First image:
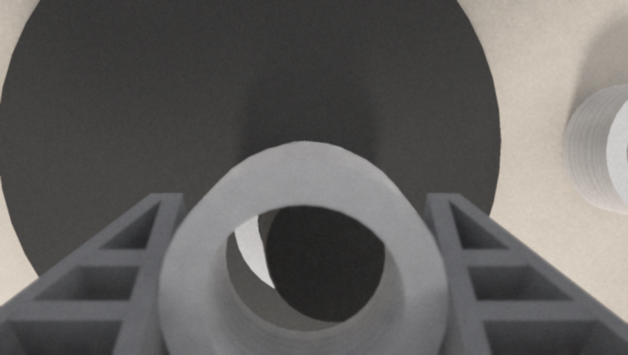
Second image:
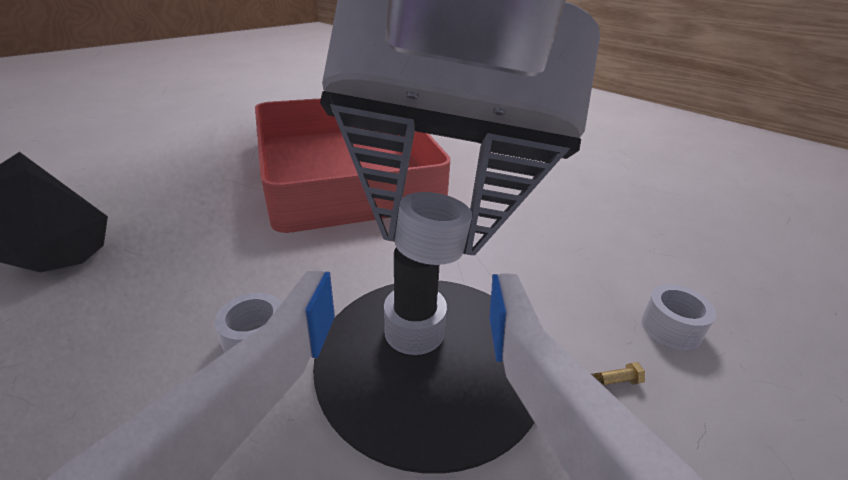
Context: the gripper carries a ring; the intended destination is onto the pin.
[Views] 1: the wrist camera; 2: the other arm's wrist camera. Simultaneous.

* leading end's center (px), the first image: (305, 255)
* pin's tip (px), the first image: (338, 251)
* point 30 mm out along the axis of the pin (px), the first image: (385, 310)
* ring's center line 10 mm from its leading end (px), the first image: (304, 279)
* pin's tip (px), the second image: (417, 253)
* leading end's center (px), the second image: (429, 245)
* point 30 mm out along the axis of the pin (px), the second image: (418, 194)
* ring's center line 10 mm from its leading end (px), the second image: (432, 225)
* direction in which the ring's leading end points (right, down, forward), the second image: [-0.16, 0.85, 0.50]
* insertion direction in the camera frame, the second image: [-0.04, 0.82, 0.57]
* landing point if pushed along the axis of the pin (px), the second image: (428, 254)
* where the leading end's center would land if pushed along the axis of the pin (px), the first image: (301, 248)

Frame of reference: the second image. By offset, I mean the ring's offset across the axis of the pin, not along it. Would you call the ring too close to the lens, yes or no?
Yes

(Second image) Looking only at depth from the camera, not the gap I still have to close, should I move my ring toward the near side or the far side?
Toward the far side.

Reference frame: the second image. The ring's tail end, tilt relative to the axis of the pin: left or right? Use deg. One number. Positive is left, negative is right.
-7

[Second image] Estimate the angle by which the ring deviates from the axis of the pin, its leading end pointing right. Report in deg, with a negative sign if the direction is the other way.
-7

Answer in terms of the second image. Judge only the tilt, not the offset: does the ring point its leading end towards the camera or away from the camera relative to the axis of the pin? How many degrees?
4 degrees towards

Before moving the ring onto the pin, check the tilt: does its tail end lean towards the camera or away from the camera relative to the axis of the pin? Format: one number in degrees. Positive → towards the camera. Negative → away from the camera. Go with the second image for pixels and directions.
-4
